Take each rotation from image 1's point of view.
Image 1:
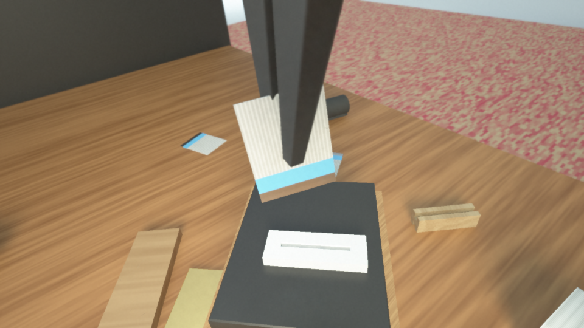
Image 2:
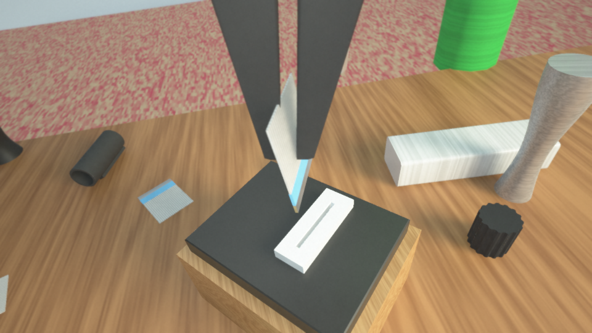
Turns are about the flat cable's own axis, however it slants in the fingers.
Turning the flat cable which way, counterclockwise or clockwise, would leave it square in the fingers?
Counterclockwise
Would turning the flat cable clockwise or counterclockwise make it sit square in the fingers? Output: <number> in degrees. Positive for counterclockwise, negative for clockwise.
14
